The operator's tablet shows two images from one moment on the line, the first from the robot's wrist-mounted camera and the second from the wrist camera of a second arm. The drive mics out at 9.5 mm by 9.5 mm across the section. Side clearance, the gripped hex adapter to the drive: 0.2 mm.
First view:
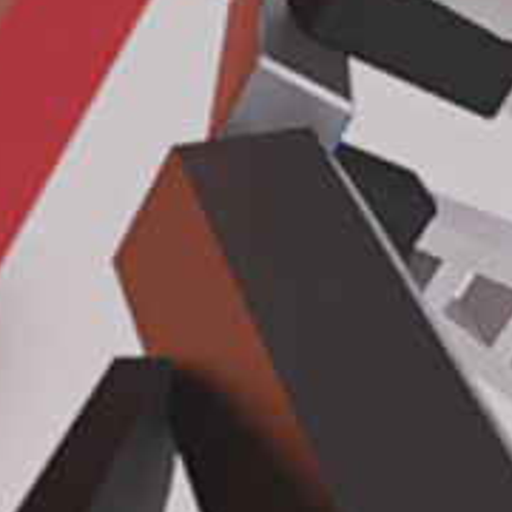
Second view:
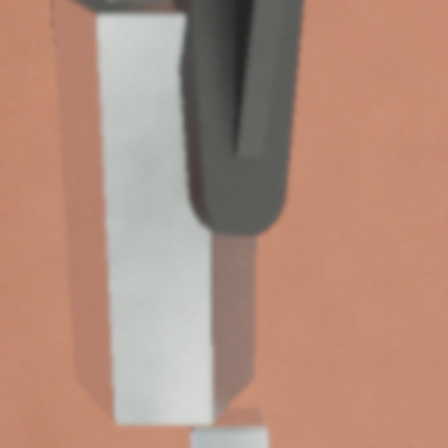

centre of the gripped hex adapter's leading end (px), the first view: (246, 237)
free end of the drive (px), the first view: (279, 131)
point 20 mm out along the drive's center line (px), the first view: (276, 225)
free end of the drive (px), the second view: (228, 416)
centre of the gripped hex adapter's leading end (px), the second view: (164, 381)
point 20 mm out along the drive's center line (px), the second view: (228, 256)
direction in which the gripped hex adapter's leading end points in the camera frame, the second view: [0.01, 0.89, 0.46]
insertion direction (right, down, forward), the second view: [0.00, 0.99, 0.16]
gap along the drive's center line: 4.8 mm
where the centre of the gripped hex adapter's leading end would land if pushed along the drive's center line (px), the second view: (165, 419)
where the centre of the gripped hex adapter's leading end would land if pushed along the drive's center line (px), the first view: (247, 214)
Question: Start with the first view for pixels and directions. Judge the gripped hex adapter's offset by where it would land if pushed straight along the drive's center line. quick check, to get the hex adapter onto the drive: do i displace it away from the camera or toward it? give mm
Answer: toward the camera, 7.5 mm
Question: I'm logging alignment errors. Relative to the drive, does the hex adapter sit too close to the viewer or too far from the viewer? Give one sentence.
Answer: It sits too far from the viewer.
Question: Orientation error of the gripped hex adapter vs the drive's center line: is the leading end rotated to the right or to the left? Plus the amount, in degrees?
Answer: 17° left
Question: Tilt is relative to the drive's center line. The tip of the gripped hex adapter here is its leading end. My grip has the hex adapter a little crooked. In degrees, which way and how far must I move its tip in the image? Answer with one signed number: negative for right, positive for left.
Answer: -17°
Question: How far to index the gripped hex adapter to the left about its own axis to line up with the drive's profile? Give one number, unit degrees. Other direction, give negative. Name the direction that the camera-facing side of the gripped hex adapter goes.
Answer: 0
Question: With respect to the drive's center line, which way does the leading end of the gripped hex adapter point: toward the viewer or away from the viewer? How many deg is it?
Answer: 8° toward
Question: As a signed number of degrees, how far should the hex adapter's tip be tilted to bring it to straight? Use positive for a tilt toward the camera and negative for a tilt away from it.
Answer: -8°
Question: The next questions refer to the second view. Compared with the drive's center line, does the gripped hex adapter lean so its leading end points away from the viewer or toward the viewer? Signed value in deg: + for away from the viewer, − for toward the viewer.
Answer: +18
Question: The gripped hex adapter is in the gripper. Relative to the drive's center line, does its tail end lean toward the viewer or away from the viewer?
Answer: toward
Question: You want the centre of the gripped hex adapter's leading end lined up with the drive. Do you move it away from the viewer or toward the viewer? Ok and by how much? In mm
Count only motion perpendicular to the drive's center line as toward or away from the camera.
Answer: 1.0 mm away
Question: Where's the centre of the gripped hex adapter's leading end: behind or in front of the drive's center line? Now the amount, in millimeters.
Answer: 1.0 mm in front
